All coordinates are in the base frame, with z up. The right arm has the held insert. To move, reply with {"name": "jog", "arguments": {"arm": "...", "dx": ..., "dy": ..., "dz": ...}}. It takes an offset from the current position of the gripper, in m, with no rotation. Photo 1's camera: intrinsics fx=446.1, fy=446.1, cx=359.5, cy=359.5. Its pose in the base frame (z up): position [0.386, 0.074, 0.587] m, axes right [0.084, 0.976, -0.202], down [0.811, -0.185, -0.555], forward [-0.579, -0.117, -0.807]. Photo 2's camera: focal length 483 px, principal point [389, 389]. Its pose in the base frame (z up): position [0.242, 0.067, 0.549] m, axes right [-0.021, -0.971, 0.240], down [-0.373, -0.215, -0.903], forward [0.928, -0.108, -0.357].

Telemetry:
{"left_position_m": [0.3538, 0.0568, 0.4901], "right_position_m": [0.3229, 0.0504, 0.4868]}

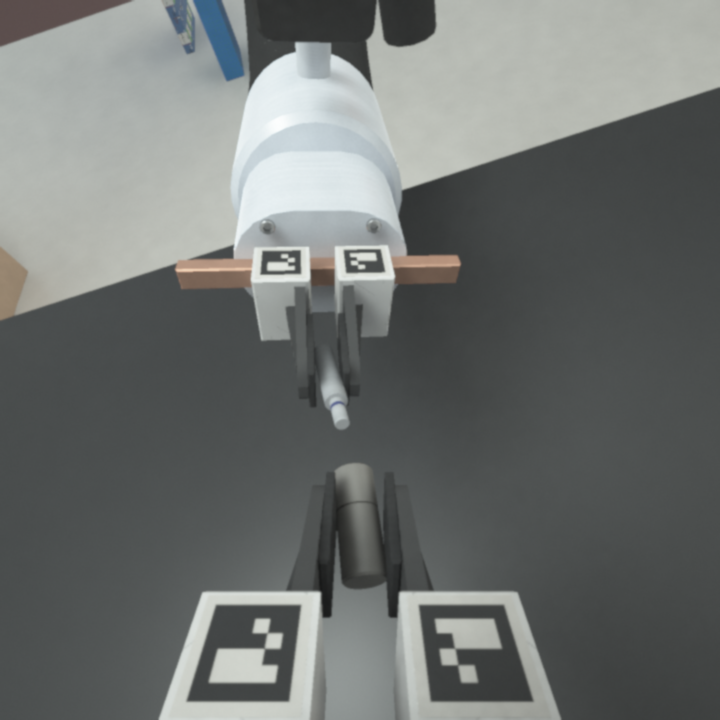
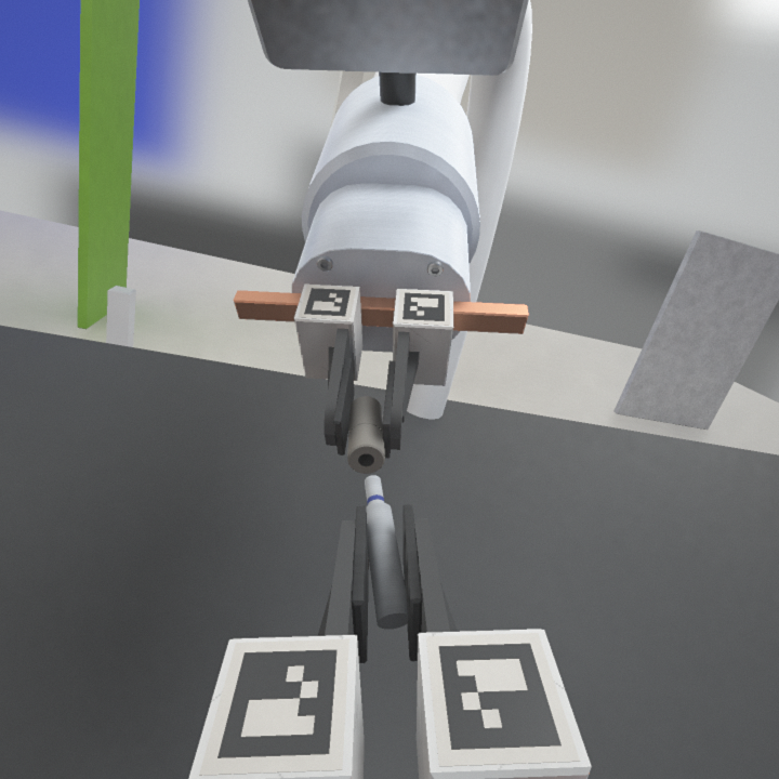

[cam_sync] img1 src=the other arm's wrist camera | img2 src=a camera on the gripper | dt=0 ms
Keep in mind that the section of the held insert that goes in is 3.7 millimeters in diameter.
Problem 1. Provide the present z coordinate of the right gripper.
0.4868 m
